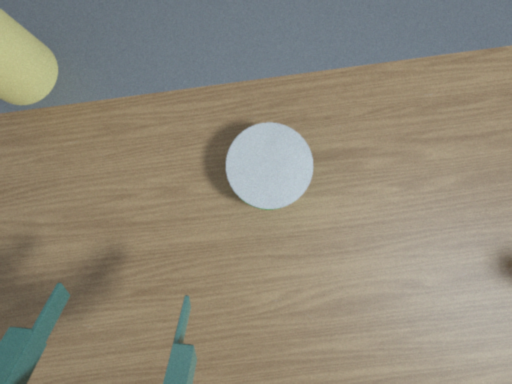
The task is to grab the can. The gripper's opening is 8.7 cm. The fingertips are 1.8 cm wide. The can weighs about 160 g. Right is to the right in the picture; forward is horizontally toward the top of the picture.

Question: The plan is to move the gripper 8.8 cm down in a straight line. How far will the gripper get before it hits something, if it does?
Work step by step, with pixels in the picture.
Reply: Path of the gripper's tip: (126, 294) to (161, 273)
Height above the table: 10.6 cm to 1.9 cm
Nothing is in the way.
Answer: All the way
